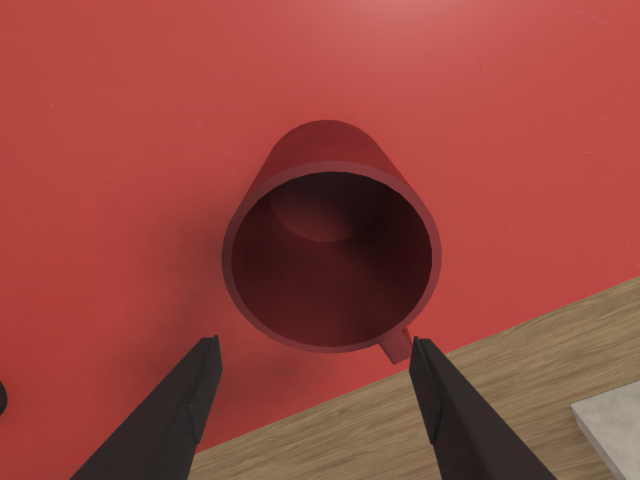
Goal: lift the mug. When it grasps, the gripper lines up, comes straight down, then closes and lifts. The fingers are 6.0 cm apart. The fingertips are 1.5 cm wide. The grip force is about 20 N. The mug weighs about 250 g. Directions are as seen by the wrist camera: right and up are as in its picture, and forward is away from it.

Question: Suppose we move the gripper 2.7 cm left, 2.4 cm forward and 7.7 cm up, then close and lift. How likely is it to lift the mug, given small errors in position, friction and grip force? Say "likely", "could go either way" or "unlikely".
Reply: unlikely

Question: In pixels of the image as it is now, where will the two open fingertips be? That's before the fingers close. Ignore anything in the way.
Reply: (167, 131) and (323, 133)

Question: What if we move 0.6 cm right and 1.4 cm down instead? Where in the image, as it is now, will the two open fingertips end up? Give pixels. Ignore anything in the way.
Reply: (241, 395) and (431, 396)

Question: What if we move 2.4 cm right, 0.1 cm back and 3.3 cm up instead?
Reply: (295, 248) and (486, 250)
